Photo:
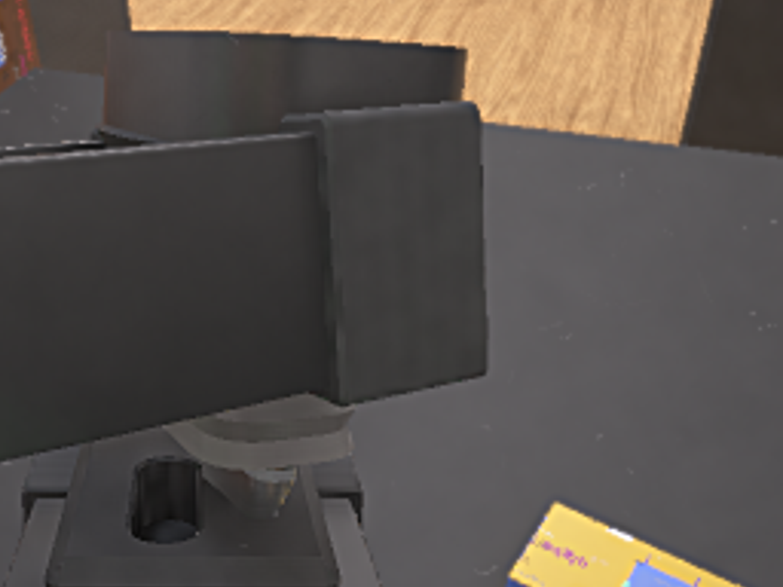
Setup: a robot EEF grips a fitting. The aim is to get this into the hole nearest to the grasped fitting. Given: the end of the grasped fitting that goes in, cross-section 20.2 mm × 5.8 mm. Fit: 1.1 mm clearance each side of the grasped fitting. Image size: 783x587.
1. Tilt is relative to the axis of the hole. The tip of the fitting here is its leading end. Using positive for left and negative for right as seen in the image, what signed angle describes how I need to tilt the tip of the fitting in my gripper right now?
-3.4°
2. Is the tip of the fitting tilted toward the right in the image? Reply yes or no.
no
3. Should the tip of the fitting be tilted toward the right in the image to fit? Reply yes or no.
yes
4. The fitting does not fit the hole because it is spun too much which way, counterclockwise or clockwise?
counterclockwise
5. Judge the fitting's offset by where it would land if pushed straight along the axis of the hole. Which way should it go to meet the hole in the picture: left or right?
Left
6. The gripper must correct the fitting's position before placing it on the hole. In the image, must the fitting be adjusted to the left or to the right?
To the left
